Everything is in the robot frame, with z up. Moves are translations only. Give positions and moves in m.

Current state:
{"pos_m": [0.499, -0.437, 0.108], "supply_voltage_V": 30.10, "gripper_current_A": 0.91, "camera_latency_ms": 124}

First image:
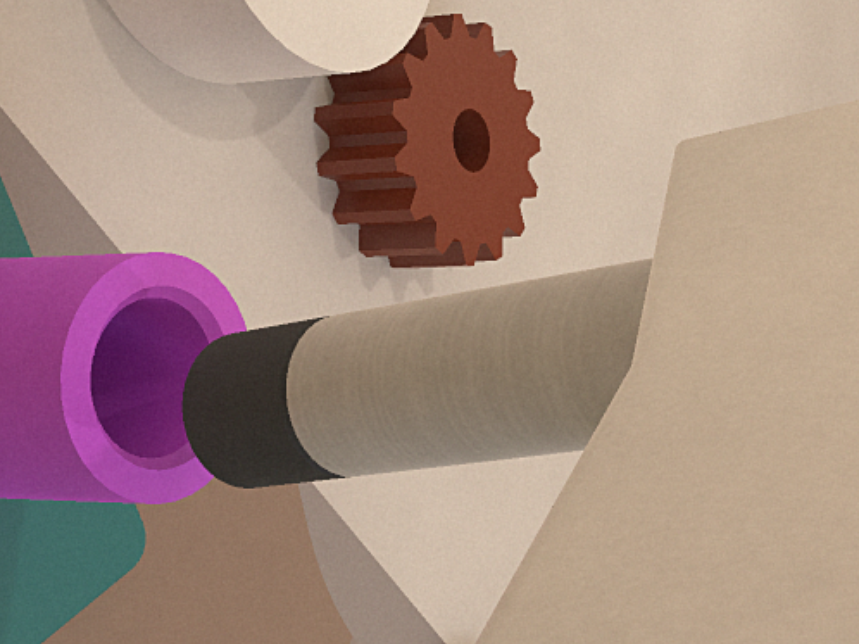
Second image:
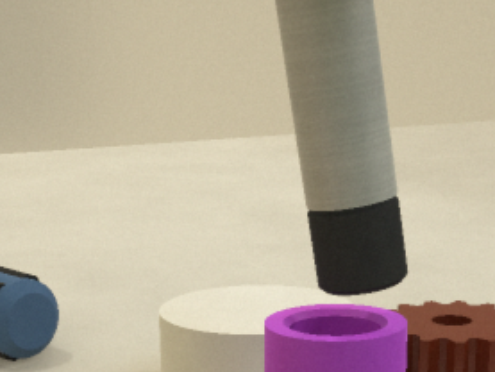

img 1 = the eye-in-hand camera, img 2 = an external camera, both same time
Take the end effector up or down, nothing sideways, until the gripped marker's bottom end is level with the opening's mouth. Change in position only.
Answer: [0.000, 0.000, -0.006]
